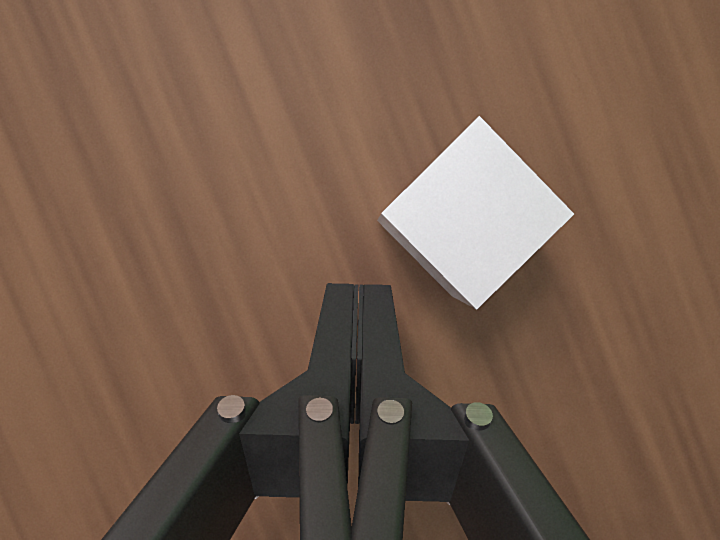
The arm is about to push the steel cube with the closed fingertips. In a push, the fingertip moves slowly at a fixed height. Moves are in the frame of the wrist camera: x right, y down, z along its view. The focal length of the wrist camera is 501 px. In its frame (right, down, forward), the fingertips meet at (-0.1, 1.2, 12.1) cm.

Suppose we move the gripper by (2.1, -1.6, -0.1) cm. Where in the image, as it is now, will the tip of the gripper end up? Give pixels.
(445, 254)

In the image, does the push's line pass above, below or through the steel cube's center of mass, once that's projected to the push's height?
Below it

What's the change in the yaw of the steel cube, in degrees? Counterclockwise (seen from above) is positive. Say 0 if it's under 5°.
14
